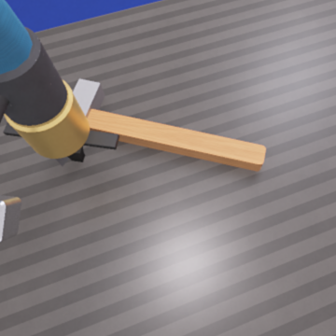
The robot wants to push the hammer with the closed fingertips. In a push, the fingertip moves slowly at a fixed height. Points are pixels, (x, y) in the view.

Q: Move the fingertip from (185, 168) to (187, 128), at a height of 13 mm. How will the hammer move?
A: It slides, and turns counterclockwise by about 15° (seen from above).
